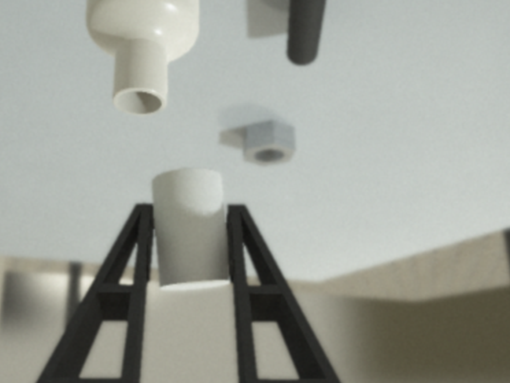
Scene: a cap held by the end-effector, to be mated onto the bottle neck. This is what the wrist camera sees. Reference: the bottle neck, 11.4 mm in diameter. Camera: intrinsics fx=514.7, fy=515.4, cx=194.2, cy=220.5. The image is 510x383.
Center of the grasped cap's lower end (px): (185, 178)
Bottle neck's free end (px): (139, 103)
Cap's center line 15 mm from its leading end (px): (191, 237)
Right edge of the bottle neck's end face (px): (166, 104)
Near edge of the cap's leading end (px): (188, 167)
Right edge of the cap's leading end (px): (220, 176)
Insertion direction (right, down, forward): [0.01, -0.96, 0.29]
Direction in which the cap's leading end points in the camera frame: [-0.09, -0.97, 0.23]
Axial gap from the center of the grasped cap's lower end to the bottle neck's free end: 7.7 mm
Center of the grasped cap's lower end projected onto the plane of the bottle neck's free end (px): (186, 150)
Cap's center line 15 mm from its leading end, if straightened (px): (185, 237)
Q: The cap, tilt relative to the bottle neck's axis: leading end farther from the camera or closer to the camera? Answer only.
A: Closer
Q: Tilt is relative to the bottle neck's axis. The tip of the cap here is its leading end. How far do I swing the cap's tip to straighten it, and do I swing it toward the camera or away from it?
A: 3°, away from the camera
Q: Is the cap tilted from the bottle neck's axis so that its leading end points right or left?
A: Left
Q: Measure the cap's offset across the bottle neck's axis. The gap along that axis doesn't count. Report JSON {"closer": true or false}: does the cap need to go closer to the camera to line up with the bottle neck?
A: {"closer": true}
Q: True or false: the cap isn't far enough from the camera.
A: False
